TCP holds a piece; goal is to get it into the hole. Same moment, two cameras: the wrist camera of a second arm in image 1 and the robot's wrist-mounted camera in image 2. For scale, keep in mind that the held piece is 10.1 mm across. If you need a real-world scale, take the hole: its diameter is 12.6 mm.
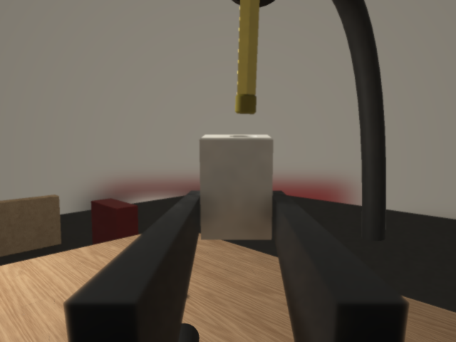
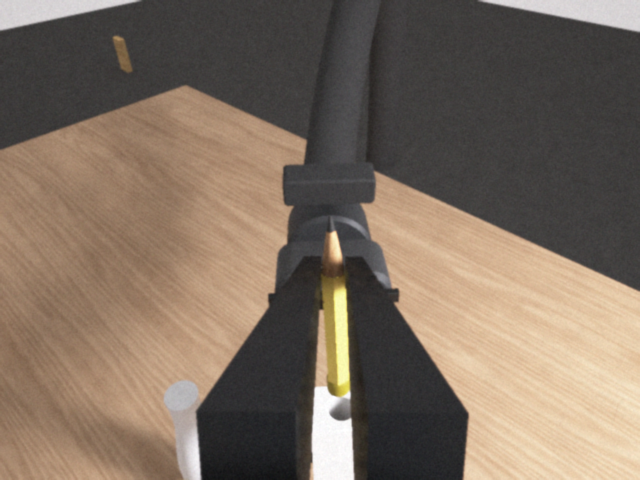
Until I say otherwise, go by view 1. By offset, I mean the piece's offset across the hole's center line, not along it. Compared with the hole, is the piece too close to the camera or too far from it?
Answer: Too close

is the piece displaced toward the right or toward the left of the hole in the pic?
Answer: toward the right

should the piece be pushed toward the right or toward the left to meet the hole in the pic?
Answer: toward the left

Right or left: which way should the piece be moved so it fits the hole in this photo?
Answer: left

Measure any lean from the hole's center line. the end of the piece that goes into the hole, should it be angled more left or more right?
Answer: right
